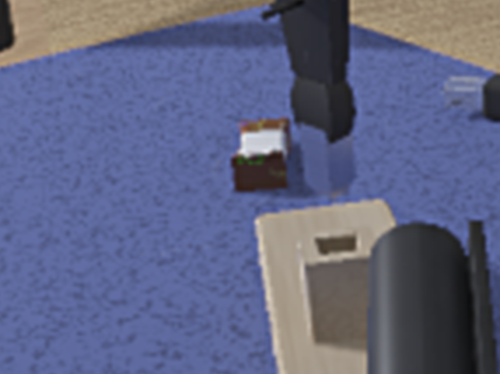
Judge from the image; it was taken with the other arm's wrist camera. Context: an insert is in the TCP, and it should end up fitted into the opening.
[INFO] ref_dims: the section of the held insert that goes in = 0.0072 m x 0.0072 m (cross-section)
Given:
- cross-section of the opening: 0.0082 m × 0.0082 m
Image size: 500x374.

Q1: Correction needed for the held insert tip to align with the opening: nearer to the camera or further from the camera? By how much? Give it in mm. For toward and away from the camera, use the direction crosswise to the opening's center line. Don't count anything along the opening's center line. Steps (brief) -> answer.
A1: Bottom at [332, 192], opening at [337, 244]
Gap along the axis ≈ 10.4 mm
Pushed straight in, it lands at [336, 239]
Its miss has a component of 4.4 px further from the camera
Scale that way ≈ 1.96 px/mm
Offset = 4.4 / 1.96 = 2.2 mm
Answer: nearer, 2.2 mm
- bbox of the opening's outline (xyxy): [315, 233, 360, 254]
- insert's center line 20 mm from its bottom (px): [322, 100]
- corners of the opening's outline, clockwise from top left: [315, 238], [355, 233], [360, 249], [319, 254]
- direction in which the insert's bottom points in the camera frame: [0.07, 0.83, 0.55]
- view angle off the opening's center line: 67 degrees
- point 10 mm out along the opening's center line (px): [333, 198]
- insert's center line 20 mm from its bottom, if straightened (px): [322, 97]
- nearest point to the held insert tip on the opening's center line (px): [333, 196]
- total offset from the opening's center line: 2.3 mm
